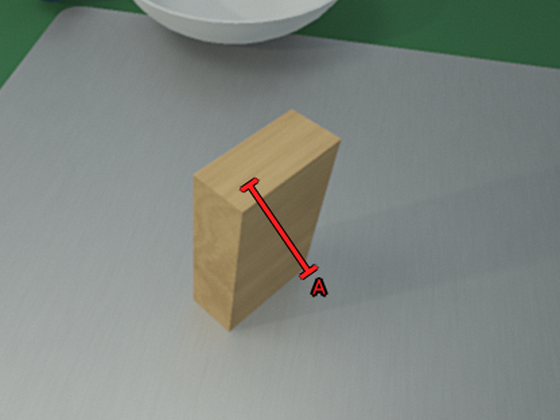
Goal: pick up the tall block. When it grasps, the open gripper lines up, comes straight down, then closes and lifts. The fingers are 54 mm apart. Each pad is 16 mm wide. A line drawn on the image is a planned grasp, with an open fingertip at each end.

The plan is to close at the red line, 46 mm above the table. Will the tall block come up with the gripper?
Yes
